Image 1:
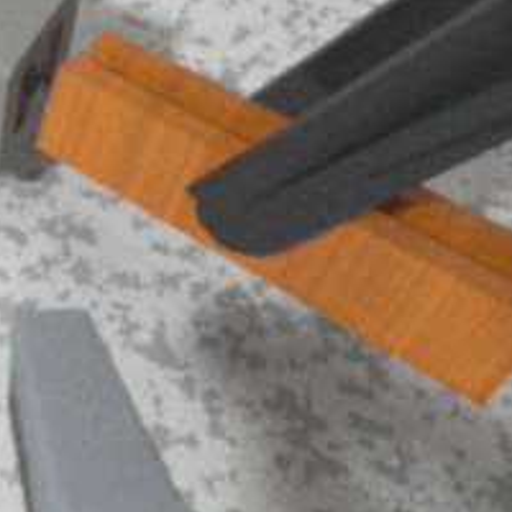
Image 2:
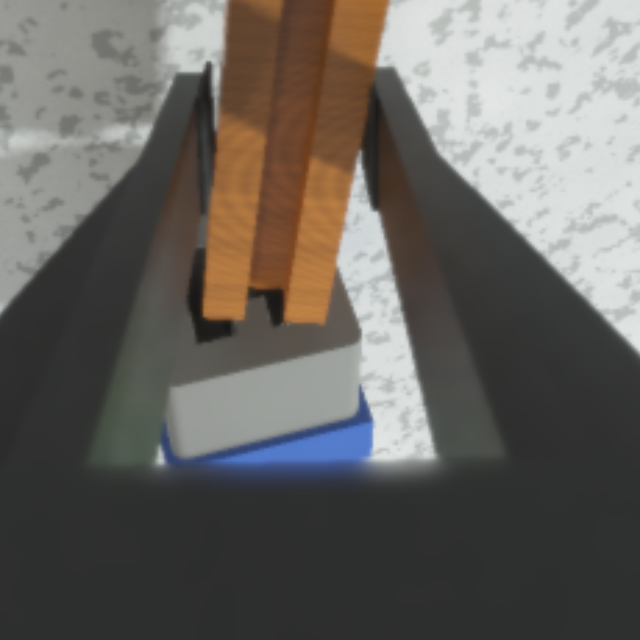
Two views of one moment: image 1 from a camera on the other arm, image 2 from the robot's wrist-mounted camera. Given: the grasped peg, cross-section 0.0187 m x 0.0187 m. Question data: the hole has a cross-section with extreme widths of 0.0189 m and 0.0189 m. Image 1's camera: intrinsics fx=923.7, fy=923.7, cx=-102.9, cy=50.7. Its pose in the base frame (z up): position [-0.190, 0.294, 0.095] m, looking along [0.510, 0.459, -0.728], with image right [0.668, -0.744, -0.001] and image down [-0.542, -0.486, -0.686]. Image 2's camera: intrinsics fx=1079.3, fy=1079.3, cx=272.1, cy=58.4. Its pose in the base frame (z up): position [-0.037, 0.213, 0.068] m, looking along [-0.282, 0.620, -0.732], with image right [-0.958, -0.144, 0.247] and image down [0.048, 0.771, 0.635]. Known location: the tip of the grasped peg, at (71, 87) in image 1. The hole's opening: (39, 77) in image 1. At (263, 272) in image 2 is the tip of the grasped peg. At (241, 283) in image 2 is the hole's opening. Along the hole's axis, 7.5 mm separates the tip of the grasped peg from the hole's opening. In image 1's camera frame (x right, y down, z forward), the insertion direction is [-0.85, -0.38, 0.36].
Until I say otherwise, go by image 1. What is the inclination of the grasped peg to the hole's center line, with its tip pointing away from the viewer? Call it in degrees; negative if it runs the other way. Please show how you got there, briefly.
If it were straight, the grasped peg would be seen about 79° from end-on
It's seen about 75° from end-on
Its rear end leans 79 - 75 = 4° toward the viewer, so its tip points away from the viewer
Final answer: 4
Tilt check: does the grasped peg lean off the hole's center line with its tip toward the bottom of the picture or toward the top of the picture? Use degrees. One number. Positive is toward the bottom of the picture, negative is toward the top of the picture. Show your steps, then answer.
Tip at (71, 87)
50 mm back along its center line: (331, 227)
If it were straight, that would be at (341, 204)
The difference has a component of 25.2 px toward the bottom of the picture
At about 5.96 px/mm, that's 25.2 / 5.96 = 4.2 mm
Its rear end leans asin(4.2 / 50) = 5° that way, so its tip points toward the top of the picture
Final answer: -5
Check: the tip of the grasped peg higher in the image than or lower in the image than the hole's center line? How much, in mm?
Higher, 0.7 mm
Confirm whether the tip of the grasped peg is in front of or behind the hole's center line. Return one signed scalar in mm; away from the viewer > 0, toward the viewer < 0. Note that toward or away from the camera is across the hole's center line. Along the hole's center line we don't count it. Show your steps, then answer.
Image 1: tip at (71, 87), hole at (39, 77)
Image 2: tip at (263, 272), hole at (241, 283)
Let g be the gap along the axis, d the offset away from image 1's camera, and s the offset downward in image 1
s ≈ -0.7 mm
In image 1 it looks 6.2 mm out along the axis: 0.98 g + 0.22 d = 6.2
In image 2 it looks 3.6 mm across the axis (right is positive): -0.77 d + 0.63 s = 3.6
Solving: g = 7.5 mm, d = -5.2 mm
Final answer: -5.2
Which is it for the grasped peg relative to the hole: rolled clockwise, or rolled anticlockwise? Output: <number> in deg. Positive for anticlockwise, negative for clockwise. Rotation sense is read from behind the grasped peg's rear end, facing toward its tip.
-14
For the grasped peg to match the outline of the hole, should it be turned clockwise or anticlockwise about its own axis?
Anticlockwise
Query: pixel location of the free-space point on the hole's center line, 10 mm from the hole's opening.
(86, 97)
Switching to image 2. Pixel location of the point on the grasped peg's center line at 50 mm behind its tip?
(296, 28)
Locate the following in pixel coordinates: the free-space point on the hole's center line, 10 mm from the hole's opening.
(239, 244)
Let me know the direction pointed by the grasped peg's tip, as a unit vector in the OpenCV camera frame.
[-0.09, 0.76, 0.64]
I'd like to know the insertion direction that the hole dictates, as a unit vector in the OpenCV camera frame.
[0.03, 0.75, 0.66]
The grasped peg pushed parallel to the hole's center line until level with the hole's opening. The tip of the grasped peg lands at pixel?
(265, 300)
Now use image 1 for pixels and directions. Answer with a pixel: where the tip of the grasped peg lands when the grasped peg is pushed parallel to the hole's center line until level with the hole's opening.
(35, 71)
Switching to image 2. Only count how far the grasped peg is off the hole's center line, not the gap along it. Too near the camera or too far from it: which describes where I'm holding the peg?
Too near the camera.
